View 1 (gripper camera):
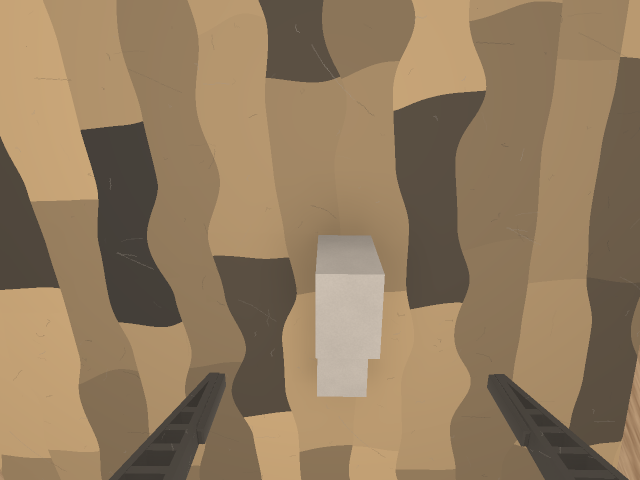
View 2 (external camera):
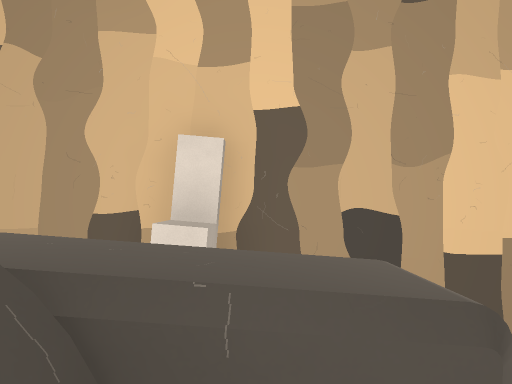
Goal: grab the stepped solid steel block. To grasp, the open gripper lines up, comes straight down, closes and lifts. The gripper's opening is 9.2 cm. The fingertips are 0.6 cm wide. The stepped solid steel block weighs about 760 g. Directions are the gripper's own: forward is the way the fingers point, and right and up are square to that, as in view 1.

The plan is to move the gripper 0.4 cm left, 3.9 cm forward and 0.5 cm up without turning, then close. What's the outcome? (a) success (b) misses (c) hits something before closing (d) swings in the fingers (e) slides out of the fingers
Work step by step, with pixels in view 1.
Open fingertips: [237, 314] and [446, 315]
Their height above the table: 6.0 cm
Way in: clear.
Between the pads: nothing. They close 0.2 cm short of it.
Answer: b

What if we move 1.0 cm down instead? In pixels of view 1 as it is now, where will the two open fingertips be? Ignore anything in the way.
[227, 401] and [484, 403]

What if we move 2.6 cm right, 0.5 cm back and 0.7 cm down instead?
[297, 407] and [566, 409]
